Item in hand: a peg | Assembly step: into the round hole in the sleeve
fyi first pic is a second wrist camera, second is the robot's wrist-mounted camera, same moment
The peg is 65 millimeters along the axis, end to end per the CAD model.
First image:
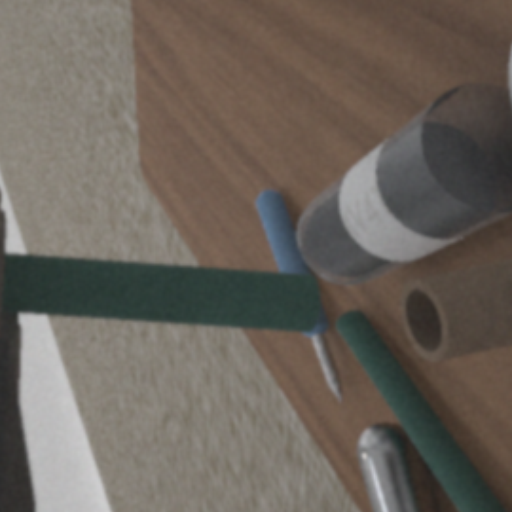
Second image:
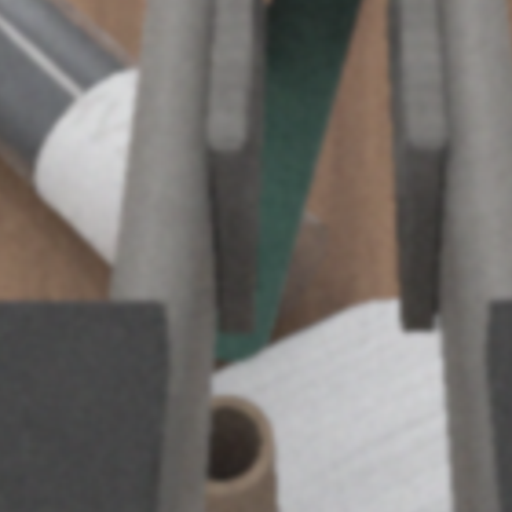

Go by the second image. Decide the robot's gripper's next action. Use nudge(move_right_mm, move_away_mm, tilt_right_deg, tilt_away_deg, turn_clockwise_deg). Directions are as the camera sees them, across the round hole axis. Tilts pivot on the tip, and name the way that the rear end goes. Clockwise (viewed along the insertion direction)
nudge(-2.0, -5.8, -12, -9, 0)
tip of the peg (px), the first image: (309, 303)
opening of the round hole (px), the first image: (423, 320)
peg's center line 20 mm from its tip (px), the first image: (149, 292)
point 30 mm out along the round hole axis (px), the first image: (183, 371)
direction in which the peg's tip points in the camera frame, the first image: [1.00, 0.07, 0.05]
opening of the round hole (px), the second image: (222, 443)
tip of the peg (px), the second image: (232, 329)
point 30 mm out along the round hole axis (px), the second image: (205, 293)
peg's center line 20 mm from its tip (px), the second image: (268, 186)
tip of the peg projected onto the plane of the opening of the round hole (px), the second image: (237, 384)
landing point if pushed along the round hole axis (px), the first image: (397, 285)
